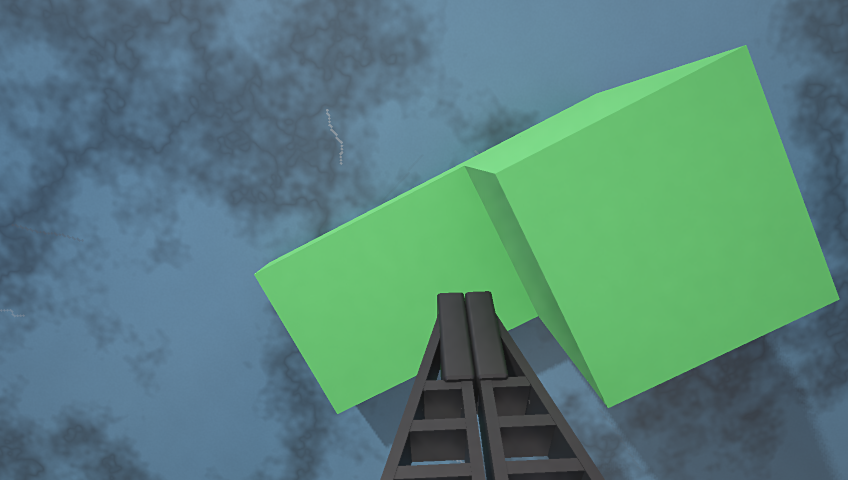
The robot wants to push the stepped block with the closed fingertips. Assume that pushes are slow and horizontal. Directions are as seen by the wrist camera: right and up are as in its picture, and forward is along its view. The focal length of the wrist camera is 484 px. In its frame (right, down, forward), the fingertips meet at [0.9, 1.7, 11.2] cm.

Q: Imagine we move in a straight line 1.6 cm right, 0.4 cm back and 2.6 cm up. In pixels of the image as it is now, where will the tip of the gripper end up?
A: [536, 197]

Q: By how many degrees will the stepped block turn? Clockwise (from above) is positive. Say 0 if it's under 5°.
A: 8

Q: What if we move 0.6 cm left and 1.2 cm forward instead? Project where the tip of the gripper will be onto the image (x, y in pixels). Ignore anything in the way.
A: [436, 304]

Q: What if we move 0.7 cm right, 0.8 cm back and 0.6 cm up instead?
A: [499, 289]

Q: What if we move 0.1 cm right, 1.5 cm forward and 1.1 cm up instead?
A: [461, 262]

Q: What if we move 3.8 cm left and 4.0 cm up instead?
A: [301, 140]

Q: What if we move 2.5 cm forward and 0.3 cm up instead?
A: [456, 288]

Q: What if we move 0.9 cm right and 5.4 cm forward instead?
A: [477, 288]

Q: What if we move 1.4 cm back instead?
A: [468, 320]
